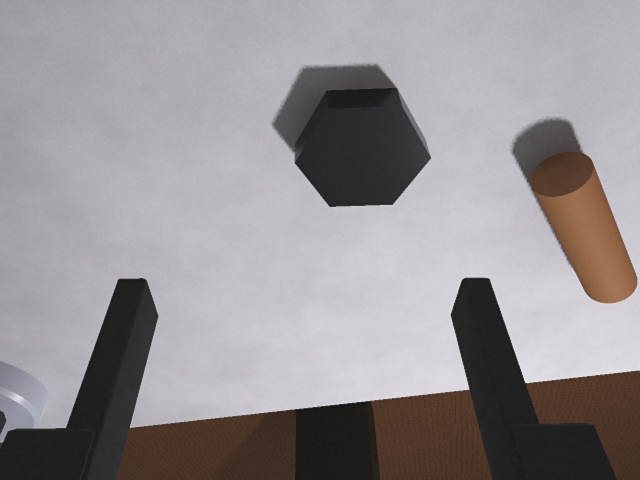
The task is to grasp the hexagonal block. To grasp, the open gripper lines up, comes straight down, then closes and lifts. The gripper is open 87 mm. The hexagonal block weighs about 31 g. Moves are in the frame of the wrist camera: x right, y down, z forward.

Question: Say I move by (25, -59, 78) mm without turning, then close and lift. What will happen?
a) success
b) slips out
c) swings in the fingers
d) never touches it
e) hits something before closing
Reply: a

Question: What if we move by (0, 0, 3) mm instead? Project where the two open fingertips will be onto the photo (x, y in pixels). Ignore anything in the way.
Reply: (156, 295) and (452, 294)

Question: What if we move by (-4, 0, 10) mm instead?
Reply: (150, 292) and (432, 292)

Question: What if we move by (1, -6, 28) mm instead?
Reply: (183, 271) and (436, 270)

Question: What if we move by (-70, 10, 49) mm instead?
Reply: (12, 309) and (241, 308)

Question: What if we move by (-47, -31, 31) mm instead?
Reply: (47, 196) and (298, 197)

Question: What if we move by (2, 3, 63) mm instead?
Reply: (209, 287) and (419, 287)

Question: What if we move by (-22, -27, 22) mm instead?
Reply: (110, 208) and (372, 208)
